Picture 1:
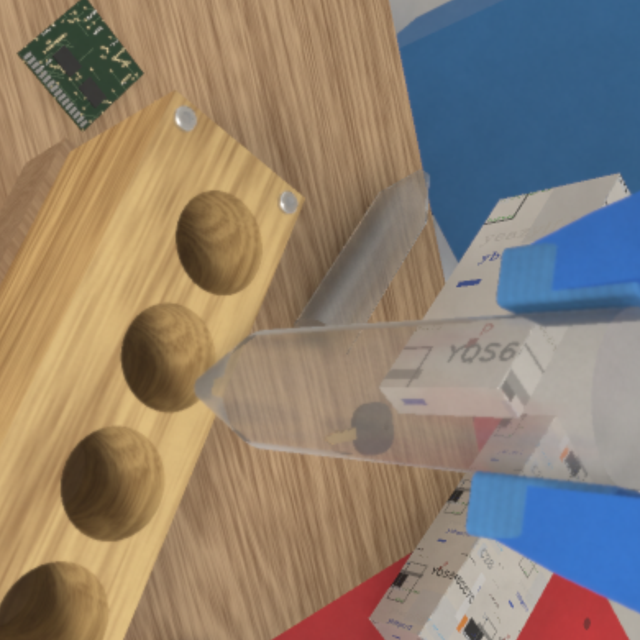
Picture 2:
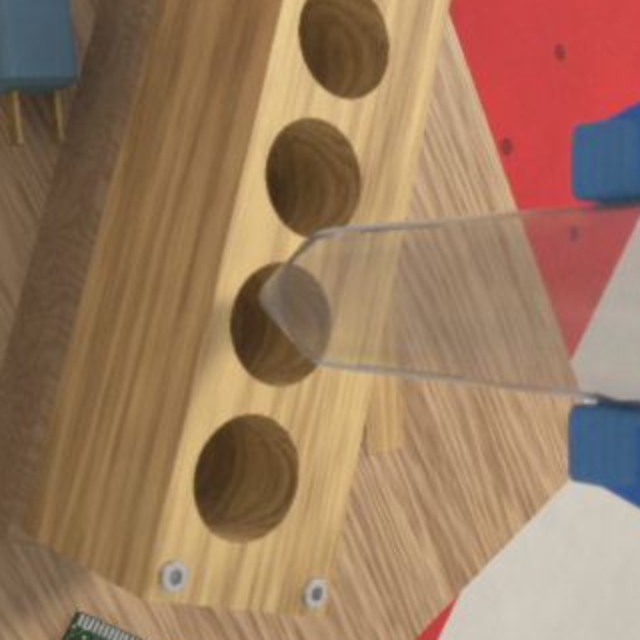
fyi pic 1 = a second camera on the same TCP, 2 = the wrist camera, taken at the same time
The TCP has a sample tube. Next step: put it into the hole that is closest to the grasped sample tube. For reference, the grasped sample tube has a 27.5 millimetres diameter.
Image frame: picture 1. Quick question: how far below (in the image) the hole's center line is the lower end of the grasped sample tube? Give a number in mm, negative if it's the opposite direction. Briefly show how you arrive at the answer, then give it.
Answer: Leading end at (205, 387), hole at (170, 357)
Gap along the axis ≈ 6.9 mm
Pushed straight in, it lands at (190, 387)
Its miss has a component of 30.3 px down in the image
Scale that way ≈ 3.85 px/mm
Offset = 30.3 / 3.85 = 7.9 mm
So: 7.9

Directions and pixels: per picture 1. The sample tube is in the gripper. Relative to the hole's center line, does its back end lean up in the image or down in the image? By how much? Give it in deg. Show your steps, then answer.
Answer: Leading end at (205, 387)
50 mm back along its center line: (350, 391)
If it were straight, that would be at (340, 389)
The difference has a component of 3.1 px down in the image
At about 4.91 px/mm, that's 3.1 / 4.91 = 0.6 mm
Its back end leans asin(0.6 / 50) = 1° that way, so its leading end points up in the image
So: down, 1°

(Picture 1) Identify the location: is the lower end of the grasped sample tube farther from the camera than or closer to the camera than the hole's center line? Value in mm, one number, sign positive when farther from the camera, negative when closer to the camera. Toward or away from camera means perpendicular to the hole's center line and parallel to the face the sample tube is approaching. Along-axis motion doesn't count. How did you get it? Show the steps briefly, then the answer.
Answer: Picture 1: leading end at (205, 387), hole at (170, 357)
Picture 2: leading end at (272, 296), hole at (282, 324)
Let g be the gap along the axis, d the offset away from picture 1's camera, and s the offset downward in picture 1
s ≈ 7.9 mm
In picture 1 it looks 8.5 mm out along the axis: 0.51 g + 0.86 d - 0.03 s = 8.5
In picture 2 it looks -2.4 mm out along the axis: 0.59 g - 0.77 d - 0.23 s = -2.4
Solving: g = 6.9 mm, d = 6.1 mm
So: 6.1

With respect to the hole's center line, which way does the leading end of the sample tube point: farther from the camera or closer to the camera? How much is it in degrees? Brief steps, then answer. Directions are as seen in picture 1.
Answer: If it were straight, the sample tube would be seen about 33° from end-on
It's seen about 37° from end-on
Its back end leans 37 - 33 = 4° farther from the camera, so its leading end points closer to the camera
So: closer, 4°
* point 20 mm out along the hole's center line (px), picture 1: (213, 355)
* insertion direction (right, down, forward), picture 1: [-0.58, 0.01, 0.81]
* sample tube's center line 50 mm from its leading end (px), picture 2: (428, 299)
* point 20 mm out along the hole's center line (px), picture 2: (339, 327)
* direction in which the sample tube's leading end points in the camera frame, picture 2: [-0.53, 0.01, 0.85]
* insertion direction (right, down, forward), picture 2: [-0.58, 0.01, 0.81]
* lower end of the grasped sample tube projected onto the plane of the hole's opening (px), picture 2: (254, 296)
